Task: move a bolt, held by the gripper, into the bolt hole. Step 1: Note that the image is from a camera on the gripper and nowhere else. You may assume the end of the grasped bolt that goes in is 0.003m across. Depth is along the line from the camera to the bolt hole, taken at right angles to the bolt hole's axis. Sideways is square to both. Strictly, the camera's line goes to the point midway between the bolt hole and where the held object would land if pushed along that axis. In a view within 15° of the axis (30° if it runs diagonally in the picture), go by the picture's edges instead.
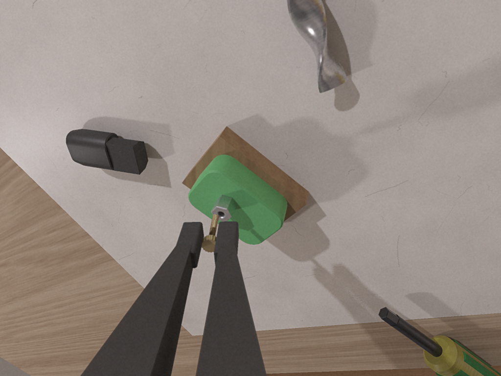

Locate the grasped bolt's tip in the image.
(215, 216)

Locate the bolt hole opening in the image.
(221, 214)

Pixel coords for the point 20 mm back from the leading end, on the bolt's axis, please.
(210, 244)

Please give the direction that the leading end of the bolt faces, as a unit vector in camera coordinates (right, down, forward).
[0.01, -0.50, 0.86]

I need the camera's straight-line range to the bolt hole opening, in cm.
15.6 cm

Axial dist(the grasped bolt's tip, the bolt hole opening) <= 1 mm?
no

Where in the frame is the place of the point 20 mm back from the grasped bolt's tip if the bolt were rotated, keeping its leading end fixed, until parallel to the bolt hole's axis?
(200, 247)

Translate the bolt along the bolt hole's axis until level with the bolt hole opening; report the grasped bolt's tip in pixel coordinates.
(218, 210)

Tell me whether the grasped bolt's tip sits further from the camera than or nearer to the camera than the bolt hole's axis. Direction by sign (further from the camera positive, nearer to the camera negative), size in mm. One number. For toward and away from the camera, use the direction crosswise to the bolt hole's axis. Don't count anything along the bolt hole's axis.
-2.2

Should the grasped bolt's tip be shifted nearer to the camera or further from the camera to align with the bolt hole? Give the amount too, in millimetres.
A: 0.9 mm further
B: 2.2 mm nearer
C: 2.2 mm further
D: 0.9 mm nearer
C

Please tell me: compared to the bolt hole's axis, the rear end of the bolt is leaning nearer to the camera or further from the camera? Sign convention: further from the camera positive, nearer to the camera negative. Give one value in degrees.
-11.9

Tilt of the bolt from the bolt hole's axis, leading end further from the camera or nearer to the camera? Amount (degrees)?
further, 11.9°

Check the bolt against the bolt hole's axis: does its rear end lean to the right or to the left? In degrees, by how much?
right, 8.9°

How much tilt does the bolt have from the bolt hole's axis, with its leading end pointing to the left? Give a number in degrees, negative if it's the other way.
8.9
